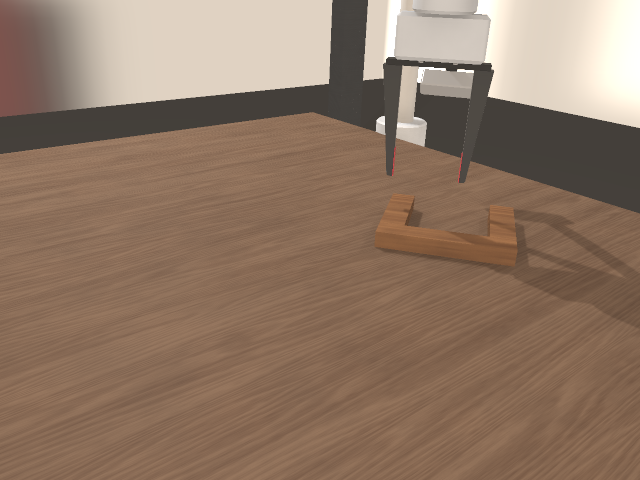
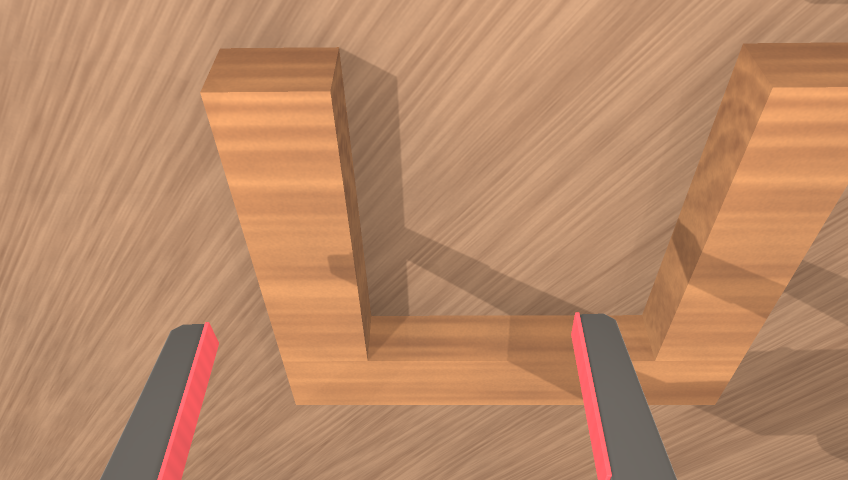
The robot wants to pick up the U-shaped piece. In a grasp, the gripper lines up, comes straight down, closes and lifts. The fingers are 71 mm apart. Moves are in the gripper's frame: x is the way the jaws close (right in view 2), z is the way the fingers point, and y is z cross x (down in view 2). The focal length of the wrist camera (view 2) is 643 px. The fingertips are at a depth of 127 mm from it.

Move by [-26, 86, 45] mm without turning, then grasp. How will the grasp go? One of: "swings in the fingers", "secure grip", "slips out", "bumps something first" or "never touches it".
bumps something first

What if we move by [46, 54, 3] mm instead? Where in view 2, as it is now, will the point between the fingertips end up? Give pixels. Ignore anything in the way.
[588, 436]
